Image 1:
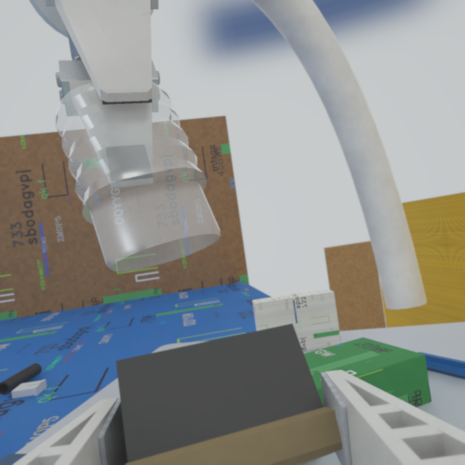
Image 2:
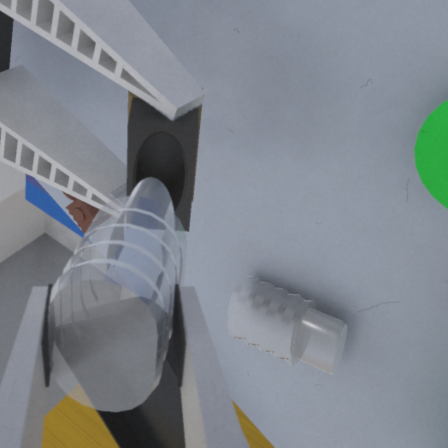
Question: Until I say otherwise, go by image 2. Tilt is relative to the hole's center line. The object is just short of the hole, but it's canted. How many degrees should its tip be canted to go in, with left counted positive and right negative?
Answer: +8°

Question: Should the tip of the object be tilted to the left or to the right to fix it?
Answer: The tip should be tilted to the left.

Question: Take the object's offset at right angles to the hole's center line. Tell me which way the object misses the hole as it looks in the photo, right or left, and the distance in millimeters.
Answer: Left, 2 millimeters

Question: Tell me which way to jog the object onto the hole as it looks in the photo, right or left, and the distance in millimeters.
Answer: Right, 2 millimeters

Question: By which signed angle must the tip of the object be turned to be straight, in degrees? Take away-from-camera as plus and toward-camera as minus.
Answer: -9°

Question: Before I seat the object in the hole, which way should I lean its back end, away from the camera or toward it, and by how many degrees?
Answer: Away from the camera, by 9 degrees.

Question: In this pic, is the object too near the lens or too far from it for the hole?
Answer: Too near

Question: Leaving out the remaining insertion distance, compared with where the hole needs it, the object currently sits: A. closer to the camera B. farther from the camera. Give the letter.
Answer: A

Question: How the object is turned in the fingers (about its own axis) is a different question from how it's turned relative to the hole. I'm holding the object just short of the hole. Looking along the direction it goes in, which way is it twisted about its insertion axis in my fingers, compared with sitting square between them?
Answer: Clockwise

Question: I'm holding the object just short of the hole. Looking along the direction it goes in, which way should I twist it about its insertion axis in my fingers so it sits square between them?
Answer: Counterclockwise

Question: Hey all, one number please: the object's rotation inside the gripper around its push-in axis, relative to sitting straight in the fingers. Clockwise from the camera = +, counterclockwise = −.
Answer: 2°
